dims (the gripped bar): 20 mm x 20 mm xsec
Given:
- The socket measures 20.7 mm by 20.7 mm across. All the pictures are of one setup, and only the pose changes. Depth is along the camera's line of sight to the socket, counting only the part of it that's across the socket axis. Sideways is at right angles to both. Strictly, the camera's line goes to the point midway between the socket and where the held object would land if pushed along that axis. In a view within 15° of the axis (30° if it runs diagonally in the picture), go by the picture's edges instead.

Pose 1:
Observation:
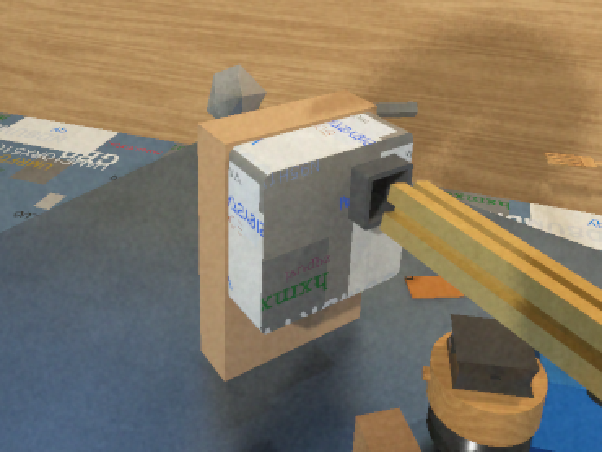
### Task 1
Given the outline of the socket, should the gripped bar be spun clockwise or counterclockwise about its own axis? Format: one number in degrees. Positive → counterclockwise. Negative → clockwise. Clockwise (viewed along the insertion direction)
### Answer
11
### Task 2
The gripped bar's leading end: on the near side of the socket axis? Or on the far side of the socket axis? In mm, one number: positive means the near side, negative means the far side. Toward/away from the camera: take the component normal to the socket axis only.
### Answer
4.6
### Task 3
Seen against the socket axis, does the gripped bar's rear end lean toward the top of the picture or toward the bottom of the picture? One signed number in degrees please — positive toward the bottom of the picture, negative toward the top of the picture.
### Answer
2
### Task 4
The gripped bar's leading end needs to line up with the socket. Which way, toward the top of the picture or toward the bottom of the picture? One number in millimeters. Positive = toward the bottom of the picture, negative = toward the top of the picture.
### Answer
0.5

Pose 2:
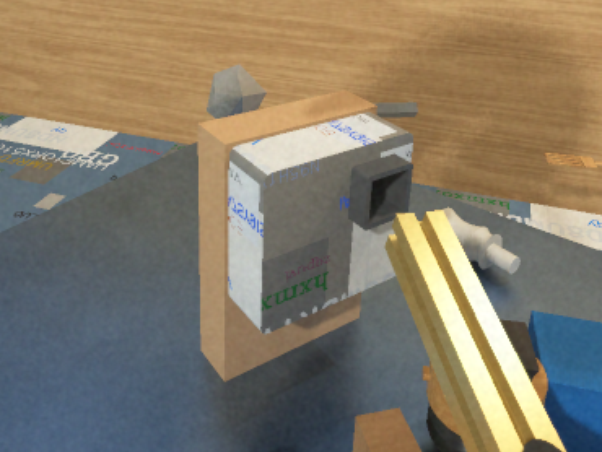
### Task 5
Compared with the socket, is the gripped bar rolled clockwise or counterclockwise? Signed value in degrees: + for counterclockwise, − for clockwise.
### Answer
1
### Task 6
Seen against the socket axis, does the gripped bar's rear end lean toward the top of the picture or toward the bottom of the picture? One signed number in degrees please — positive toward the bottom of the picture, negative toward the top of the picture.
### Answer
27
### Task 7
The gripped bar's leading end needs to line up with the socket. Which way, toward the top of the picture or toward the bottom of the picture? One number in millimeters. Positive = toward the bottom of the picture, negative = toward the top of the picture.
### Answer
-5.5
